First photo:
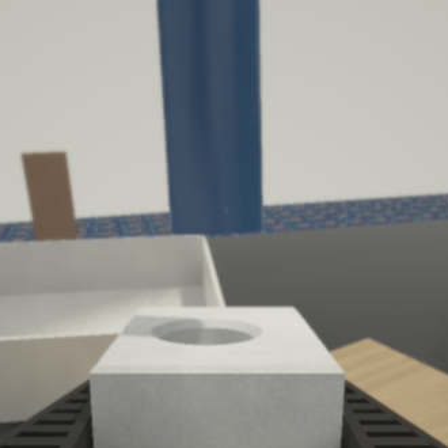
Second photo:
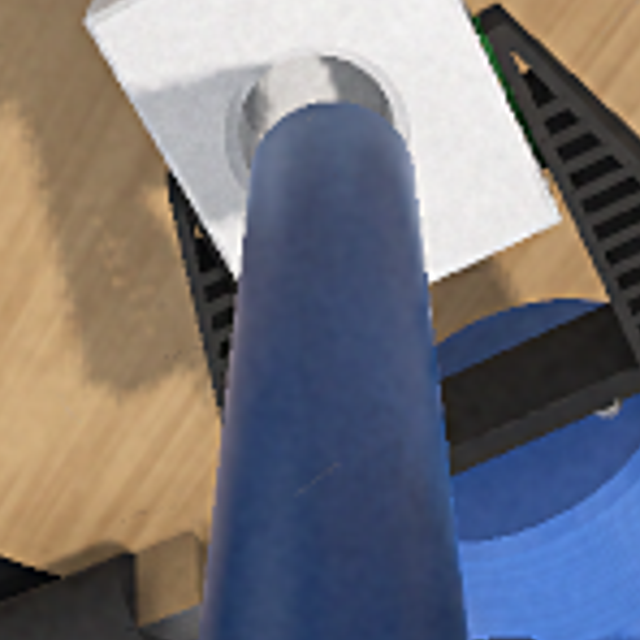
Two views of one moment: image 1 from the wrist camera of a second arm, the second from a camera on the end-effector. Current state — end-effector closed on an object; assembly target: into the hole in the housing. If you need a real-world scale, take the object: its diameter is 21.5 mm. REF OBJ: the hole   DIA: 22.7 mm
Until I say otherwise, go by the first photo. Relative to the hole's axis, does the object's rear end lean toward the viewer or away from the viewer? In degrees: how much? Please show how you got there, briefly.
If it were straight, the object would be seen about 88° from end-on
It's seen about 86° from end-on
Its rear end leans 88 - 86 = 2° toward the viewer, so its leading end points away from the viewer
Answer: 2° toward
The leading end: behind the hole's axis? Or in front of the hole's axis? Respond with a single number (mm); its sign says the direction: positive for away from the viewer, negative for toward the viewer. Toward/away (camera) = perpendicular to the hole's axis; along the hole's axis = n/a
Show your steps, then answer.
The first photo: leading end at (216, 230), hole at (206, 330)
The second photo: leading end at (332, 180), hole at (317, 137)
Let g be the gap along the axis, d the offset away from the first photo's camera, and s the offset to the right in the first photo
s ≈ 2.5 mm
In the first photo it looks 23.1 mm out along the axis: 0.97 g + 0.24 d = 23.1
In the second photo it looks 5.6 mm out along the axis: 0.31 g - 0.85 d - 0.42 s = 5.6
Solving: g = 23.6 mm, d = 0.8 mm
Answer: 0.8
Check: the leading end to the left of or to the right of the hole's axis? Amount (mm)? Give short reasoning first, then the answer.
Leading end at (216, 230), hole at (206, 330)
Gap along the axis ≈ 23.5 mm
Pushed straight in, it lands at (216, 329)
Its miss has a component of 10.2 px to the right
Scale that way ≈ 4.15 px/mm
Offset = 10.2 / 4.15 = 2.5 mm
Answer: 2.5 mm right
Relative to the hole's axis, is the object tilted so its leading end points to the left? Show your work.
Leading end at (216, 230)
30 mm back along its center line: (211, 89)
If it were straight, that would be at (216, 90)
The difference has a component of 5.4 px to the left
At about 4.62 px/mm, that's 5.4 / 4.62 = 1.2 mm
Its rear end leans asin(1.2 / 30) = 2° that way, so its leading end points to the right
Answer: no
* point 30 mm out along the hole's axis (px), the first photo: (206, 201)
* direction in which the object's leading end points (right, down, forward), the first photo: [0.04, 0.96, 0.26]
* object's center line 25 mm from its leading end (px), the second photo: (332, 264)
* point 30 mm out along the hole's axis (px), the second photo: (319, 213)
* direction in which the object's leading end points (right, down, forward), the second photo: [0.01, -0.54, 0.84]
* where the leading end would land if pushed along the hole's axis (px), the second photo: (329, 124)
